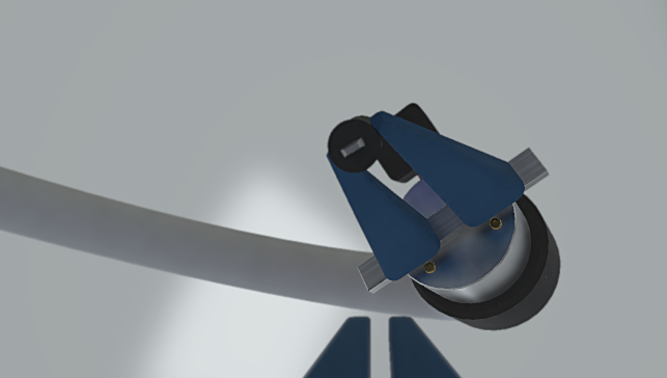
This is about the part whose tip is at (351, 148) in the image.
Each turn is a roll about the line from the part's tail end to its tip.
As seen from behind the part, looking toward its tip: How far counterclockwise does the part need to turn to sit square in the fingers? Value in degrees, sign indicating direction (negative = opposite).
-7
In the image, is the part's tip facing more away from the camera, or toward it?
toward
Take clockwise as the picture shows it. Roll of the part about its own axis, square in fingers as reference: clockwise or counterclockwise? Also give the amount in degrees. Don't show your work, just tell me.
clockwise, 7°
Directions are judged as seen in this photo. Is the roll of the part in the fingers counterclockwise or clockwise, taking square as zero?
clockwise
